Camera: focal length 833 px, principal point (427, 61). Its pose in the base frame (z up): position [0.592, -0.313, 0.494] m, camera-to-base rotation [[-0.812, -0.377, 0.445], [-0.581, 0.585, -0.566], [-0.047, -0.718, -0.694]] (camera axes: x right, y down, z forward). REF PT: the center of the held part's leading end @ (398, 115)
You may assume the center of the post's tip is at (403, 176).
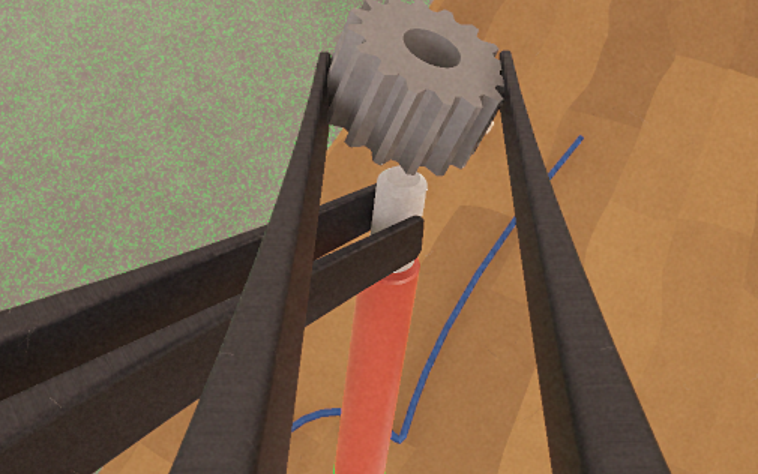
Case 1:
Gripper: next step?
Swing the held part's rear end 15 deg to the left and 3 deg further from the camera, pivoting on its leading end. Move the held part 3.1 mm to the right and 1.6 mm further from the camera. Then push it straight on.

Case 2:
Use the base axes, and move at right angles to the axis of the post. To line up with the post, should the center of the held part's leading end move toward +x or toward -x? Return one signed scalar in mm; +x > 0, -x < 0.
-1.8

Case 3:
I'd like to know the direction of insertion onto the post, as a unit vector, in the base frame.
[0.00, 0.31, -0.95]

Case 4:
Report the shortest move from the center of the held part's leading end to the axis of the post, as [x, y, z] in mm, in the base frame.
[-1.8, -2.8, -0.9]

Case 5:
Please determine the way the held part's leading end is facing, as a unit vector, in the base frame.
[0.25, 0.38, -0.89]

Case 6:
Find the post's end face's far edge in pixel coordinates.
(404, 166)

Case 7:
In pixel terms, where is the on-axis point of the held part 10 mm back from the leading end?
(415, 82)

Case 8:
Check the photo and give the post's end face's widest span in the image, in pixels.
35

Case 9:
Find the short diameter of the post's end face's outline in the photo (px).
21

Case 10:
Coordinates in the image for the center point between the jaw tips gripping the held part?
(415, 71)

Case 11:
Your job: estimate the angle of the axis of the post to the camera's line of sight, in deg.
53

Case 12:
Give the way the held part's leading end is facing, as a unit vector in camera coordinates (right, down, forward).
[-0.38, 0.77, 0.51]

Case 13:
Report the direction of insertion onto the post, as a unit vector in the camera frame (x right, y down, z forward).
[-0.13, 0.86, 0.49]

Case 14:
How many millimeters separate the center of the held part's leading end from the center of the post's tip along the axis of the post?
17.9 mm

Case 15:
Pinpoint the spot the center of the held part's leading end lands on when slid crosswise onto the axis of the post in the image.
(412, 113)

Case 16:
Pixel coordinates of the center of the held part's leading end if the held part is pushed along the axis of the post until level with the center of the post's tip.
(389, 178)

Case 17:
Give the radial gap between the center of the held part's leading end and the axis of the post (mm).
3.4
